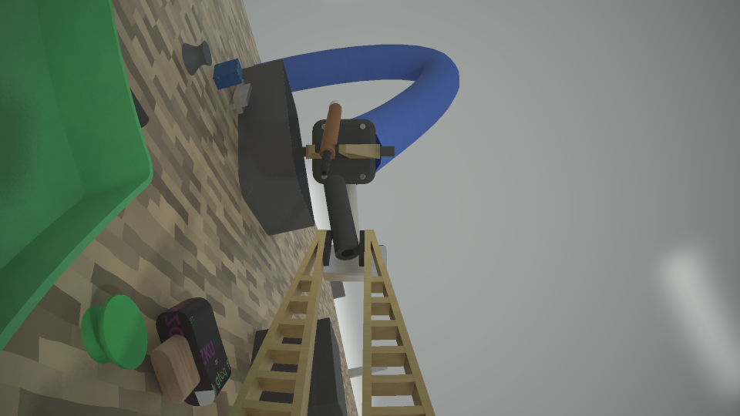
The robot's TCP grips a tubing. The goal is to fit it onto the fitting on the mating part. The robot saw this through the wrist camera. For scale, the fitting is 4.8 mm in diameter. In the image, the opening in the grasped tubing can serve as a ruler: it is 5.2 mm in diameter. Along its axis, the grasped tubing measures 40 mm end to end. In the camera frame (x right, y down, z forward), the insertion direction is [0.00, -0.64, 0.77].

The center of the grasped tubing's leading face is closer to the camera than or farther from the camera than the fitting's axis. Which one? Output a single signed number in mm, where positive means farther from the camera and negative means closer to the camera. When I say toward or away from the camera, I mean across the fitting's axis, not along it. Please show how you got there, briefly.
Leading end at (334, 182), fitting at (323, 172)
Gap along the axis ≈ 12.3 mm
Pushed straight on, it lands at (336, 167)
Its miss has a component of 7.1 px closer to the camera
Scale that way ≈ 1.66 px/mm
Offset = 7.1 / 1.66 = 4.3 mm
Answer: -4.3
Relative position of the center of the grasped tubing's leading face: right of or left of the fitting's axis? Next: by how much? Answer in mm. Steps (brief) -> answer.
Leading end at (334, 182), fitting at (323, 172)
Gap along the axis ≈ 12.3 mm
Pushed straight on, it lands at (336, 167)
Its miss has a component of 11.5 px right
Scale that way ≈ 2.02 px/mm
Offset = 11.5 / 2.02 = 5.7 mm
Answer: 5.7 mm right
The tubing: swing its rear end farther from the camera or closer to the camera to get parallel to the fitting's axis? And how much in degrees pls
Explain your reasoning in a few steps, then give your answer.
Leading end at (334, 182)
30 mm back along its center line: (343, 233)
If it were straight, that would be at (328, 226)
The difference has a component of 6.5 px farther from the camera
At about 1.78 px/mm, that's 6.5 / 1.78 = 3.7 mm
Its rear end leans asin(3.7 / 30) = 7° that way, so its leading end points closer to the camera
Answer: 7° closer
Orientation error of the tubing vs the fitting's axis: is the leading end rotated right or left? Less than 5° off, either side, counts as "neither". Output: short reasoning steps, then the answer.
Leading end at (334, 182)
30 mm back along its center line: (343, 233)
If it were straight, that would be at (328, 226)
The difference has a component of 16.6 px right
At about 2.46 px/mm, that's 16.6 / 2.46 = 6.7 mm
Its rear end leans asin(6.7 / 30) = 13° that way, so its leading end points left
Answer: left
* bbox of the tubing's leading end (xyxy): [323, 174, 344, 189]
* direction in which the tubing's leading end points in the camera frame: [-0.20, -0.74, 0.64]
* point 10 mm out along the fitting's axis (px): (321, 184)
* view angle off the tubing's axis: 45°
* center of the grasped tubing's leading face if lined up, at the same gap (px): (320, 187)
